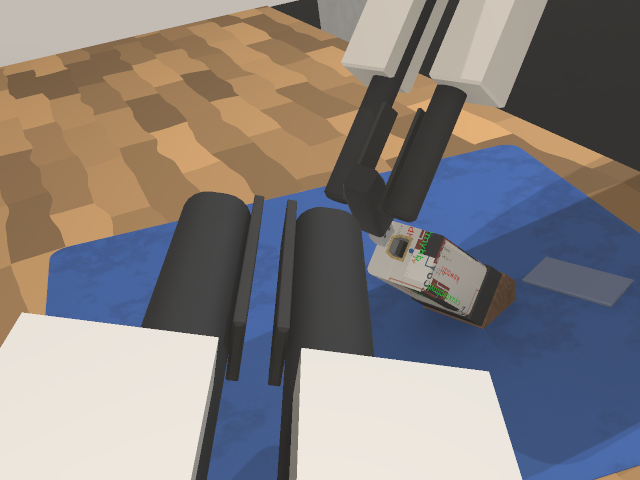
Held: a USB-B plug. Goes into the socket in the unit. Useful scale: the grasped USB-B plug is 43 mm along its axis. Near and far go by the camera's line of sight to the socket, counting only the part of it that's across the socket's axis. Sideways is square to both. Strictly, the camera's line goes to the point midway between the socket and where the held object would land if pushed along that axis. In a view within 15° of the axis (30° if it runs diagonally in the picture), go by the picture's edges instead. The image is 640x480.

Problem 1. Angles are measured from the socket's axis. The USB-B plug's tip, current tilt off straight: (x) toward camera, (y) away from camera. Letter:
y

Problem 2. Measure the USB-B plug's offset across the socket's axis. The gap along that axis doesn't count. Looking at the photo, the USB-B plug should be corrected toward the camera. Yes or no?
Yes

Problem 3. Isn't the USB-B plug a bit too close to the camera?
No

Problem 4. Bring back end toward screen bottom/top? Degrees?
Toward screen bottom, 18.1°

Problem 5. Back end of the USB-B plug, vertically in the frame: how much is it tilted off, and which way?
18.1°, up
